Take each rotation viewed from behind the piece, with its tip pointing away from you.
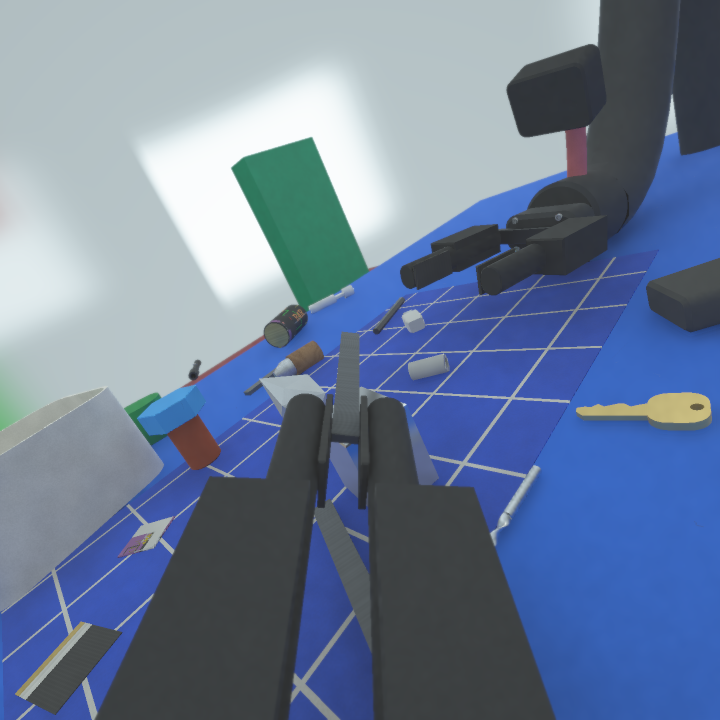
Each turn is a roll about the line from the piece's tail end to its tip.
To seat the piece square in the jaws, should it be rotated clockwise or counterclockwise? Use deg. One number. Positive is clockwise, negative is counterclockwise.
-4
